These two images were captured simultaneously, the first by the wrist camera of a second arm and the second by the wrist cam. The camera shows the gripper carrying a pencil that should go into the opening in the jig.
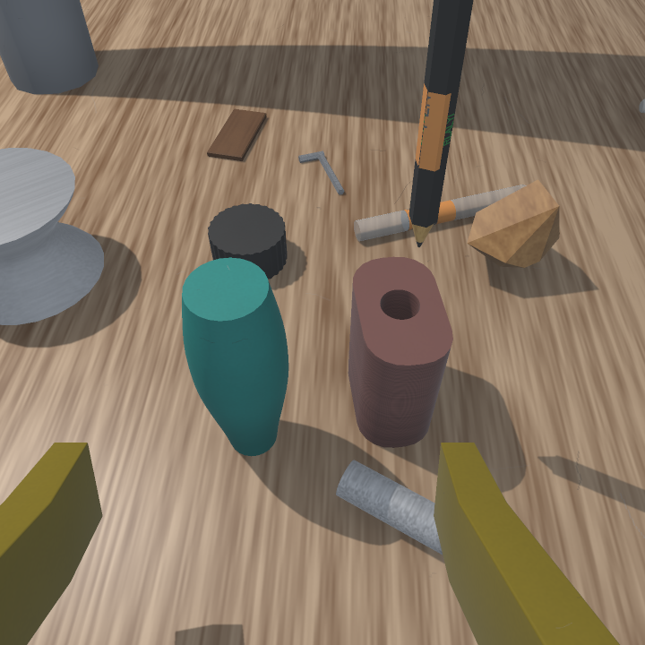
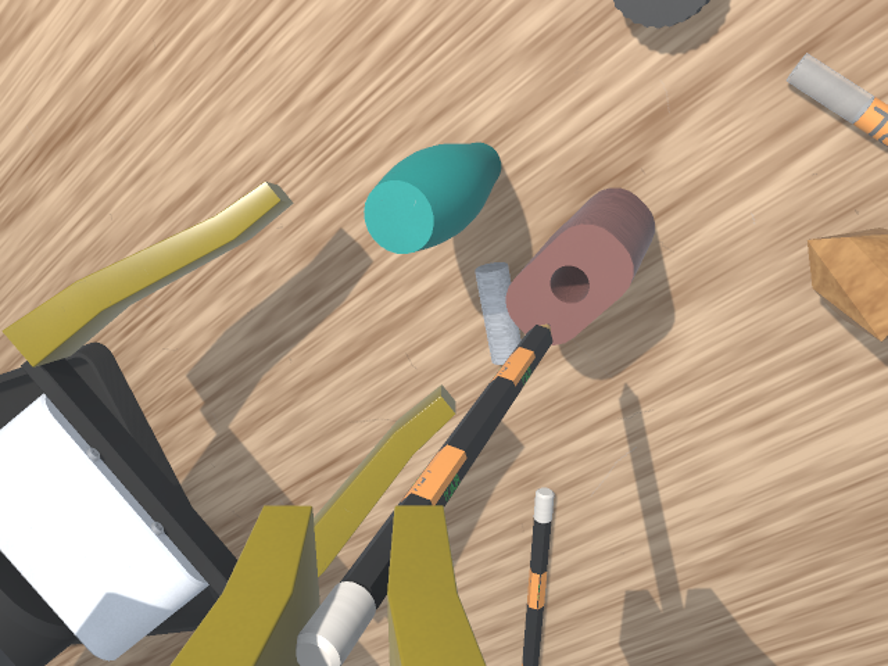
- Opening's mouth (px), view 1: (400, 304)
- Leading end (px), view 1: (419, 246)
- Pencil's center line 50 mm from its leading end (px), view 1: (442, 75)
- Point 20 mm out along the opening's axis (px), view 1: (406, 259)
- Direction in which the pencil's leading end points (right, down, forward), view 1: [0.02, 0.65, 0.76]
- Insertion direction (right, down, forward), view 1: [0.00, 0.64, 0.77]
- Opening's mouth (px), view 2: (569, 284)
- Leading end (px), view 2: (548, 325)
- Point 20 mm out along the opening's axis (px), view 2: (555, 305)
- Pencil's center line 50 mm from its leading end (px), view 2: (499, 394)
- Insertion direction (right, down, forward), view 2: [0.35, -0.37, 0.86]
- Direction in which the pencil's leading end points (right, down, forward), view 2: [0.35, -0.34, 0.87]
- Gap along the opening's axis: 27.3 mm
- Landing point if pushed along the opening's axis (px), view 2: (568, 294)
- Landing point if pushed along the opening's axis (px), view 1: (408, 309)
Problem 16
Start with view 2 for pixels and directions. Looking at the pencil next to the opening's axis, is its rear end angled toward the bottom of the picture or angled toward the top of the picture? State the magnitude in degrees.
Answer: Up, 1.4°
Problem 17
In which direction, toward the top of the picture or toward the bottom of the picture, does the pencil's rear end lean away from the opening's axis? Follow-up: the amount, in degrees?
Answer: Up, 1.4°
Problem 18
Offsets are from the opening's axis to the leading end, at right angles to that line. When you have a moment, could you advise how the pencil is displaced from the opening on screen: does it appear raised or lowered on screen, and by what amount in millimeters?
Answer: Lowered, 3.4 mm
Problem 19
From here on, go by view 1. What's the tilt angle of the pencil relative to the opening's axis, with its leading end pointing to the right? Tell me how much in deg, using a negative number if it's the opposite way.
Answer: 1.2
